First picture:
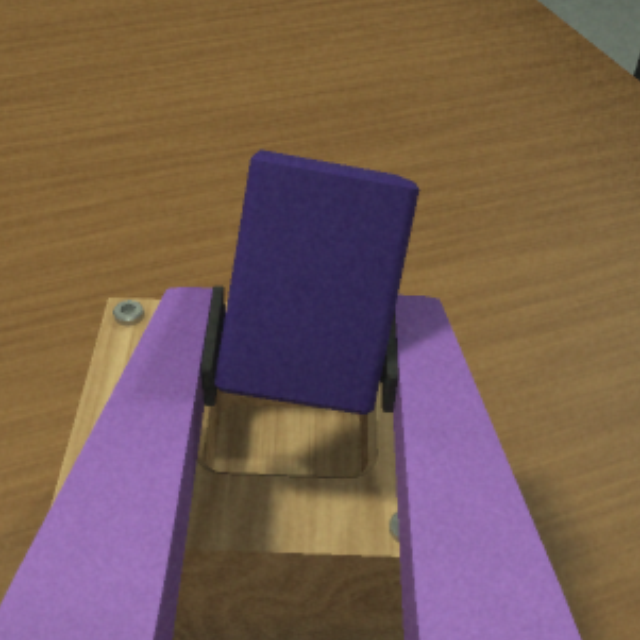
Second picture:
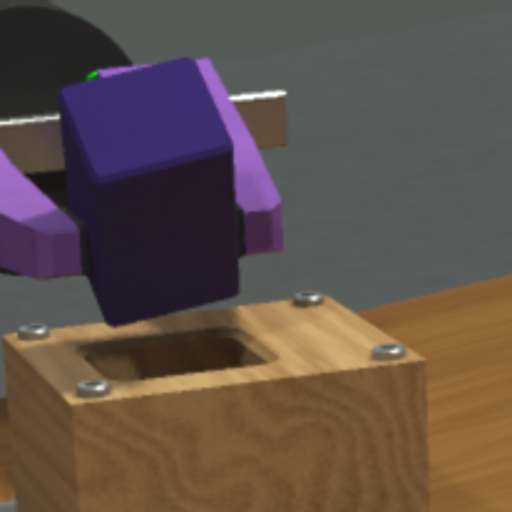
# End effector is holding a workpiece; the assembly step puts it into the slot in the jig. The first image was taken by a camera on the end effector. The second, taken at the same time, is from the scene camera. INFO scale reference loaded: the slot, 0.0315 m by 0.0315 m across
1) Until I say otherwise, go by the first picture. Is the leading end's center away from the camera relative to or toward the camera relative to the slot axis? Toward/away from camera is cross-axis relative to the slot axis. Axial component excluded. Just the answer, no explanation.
Toward
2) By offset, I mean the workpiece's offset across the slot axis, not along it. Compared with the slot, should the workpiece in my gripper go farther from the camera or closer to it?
It should go farther from the camera.
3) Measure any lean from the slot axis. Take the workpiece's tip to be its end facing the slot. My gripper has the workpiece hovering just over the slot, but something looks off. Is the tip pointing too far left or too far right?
Too far left.
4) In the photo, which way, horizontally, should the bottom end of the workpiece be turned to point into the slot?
Right
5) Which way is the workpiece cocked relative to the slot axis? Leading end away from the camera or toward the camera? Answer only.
Toward
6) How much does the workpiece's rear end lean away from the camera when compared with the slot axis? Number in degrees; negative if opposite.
32
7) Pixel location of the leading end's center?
(292, 382)
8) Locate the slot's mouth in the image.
(288, 404)
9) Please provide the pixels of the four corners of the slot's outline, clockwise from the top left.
(216, 344), (366, 350), (369, 472), (200, 466)
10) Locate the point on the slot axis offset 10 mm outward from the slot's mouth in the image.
(288, 370)
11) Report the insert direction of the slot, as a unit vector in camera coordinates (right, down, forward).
[-0.03, 0.70, 0.71]
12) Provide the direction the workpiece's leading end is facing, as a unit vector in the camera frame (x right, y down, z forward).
[-0.18, 0.96, 0.23]
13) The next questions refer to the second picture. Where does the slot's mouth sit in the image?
(175, 353)
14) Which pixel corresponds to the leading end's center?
(156, 268)
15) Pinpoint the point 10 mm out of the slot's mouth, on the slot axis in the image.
(172, 302)
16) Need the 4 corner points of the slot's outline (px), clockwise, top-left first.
(78, 346), (231, 327), (276, 360), (116, 380)
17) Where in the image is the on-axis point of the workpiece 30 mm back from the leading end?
(146, 151)
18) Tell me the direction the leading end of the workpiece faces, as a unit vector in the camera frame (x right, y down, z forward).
[0.07, 0.55, 0.83]
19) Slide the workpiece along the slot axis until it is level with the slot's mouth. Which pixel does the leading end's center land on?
(160, 345)
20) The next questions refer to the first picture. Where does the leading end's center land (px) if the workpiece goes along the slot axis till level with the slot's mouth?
(291, 435)
